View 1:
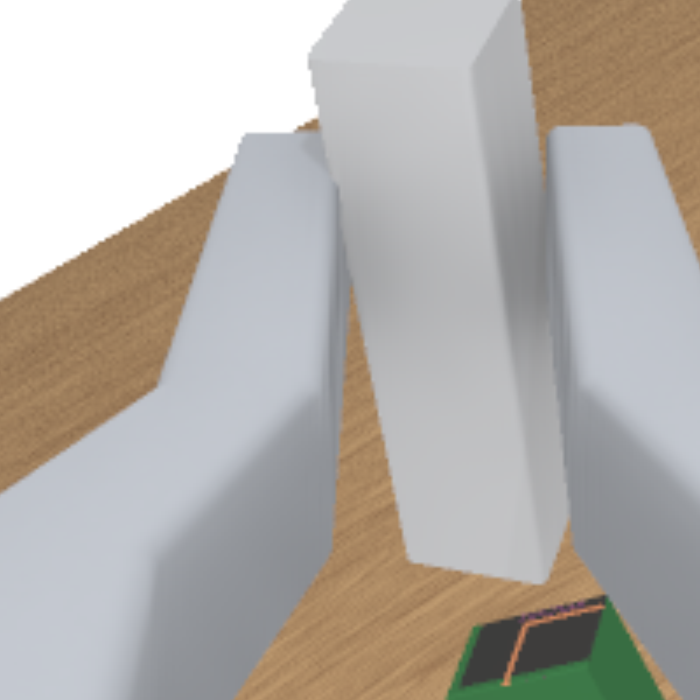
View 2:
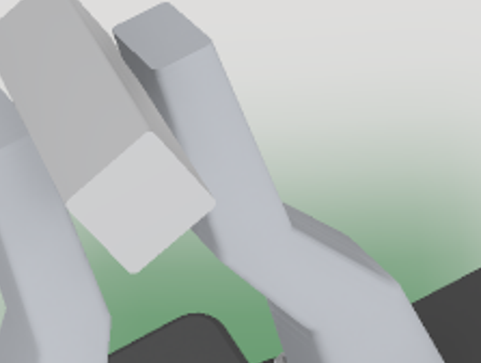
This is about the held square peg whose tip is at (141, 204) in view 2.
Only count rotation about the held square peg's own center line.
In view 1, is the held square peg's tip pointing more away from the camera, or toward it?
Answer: away
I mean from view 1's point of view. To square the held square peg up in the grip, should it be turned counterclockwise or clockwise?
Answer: counterclockwise
